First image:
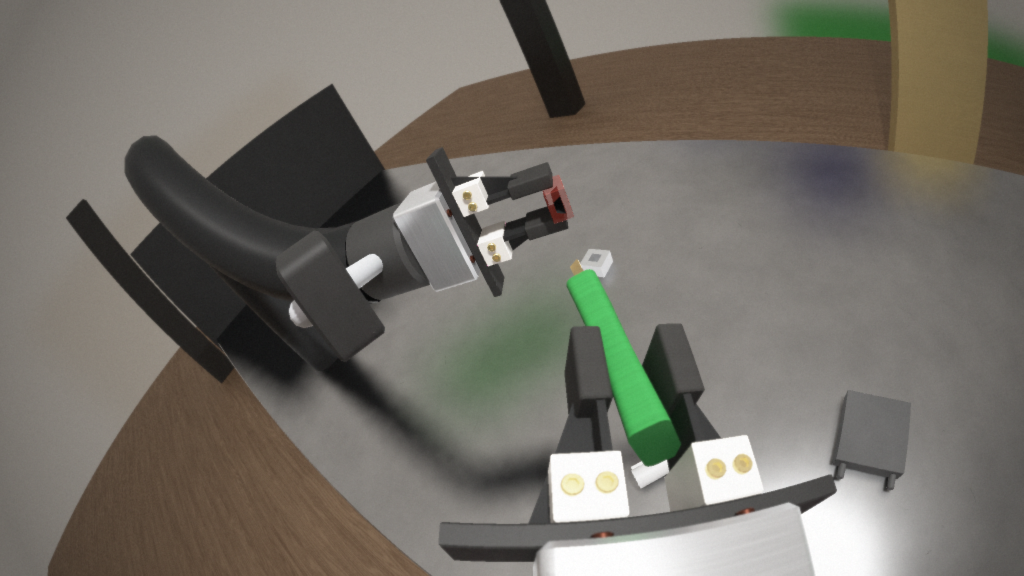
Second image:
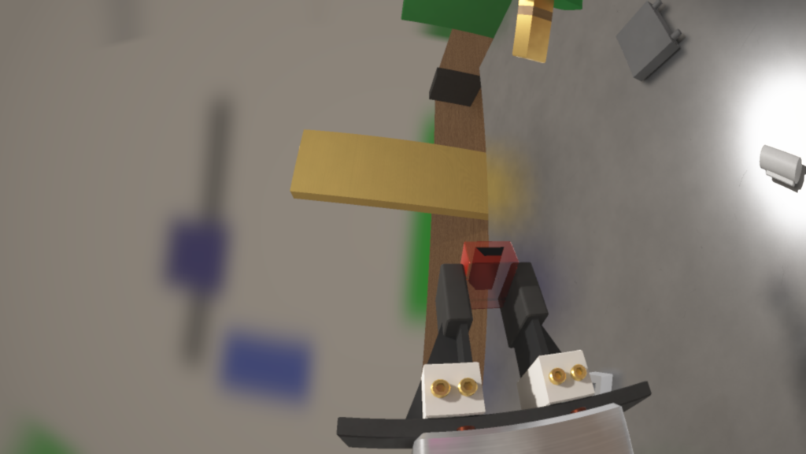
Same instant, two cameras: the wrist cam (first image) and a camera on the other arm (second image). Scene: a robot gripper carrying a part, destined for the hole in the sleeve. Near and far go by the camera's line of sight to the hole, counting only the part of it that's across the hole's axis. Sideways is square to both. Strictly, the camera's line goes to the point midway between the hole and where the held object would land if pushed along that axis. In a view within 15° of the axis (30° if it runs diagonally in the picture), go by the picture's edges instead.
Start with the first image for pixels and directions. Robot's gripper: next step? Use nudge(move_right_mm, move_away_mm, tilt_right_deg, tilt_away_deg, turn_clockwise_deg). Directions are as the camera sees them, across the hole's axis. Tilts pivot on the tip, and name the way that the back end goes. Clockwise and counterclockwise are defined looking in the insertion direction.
nudge(-0.1, -1.9, -6, -5, 8)
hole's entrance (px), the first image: [559, 206]
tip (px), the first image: [577, 269]
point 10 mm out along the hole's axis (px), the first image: [561, 212]
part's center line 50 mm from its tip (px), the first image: [616, 351]
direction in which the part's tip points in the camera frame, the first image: [-0.12, -0.57, 0.81]
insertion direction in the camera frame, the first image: [0.01, -0.54, 0.84]
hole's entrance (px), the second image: [491, 251]
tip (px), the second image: [531, 59]
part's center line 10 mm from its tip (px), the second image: [536, 26]
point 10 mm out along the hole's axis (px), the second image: [496, 230]
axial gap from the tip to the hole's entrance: 69 mm
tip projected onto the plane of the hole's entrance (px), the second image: [496, 251]
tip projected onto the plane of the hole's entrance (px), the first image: [560, 209]
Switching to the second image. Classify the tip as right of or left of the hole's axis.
right
